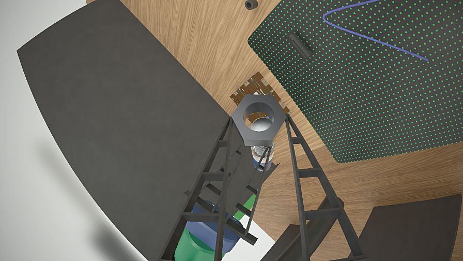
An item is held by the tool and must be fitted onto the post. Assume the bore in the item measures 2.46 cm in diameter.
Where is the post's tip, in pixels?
(263, 128)
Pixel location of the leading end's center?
(258, 124)
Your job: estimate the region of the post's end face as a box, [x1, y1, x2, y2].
[251, 117, 274, 139]
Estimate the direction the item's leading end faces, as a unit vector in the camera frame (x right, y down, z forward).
[0.12, 0.31, 0.95]
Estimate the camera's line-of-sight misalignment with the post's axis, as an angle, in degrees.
19.9°
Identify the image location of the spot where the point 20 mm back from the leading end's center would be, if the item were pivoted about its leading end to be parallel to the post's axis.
(258, 115)
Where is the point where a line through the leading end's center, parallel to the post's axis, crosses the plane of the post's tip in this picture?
(258, 128)
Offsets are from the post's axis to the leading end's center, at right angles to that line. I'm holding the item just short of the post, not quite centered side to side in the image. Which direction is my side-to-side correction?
Rightward.
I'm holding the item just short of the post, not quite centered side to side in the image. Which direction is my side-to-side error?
Leftward.
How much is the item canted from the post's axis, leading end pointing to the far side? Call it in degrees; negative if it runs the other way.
1.6
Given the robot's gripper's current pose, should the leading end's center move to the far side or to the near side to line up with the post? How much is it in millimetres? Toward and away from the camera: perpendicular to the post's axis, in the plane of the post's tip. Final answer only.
far side, 0.3 mm
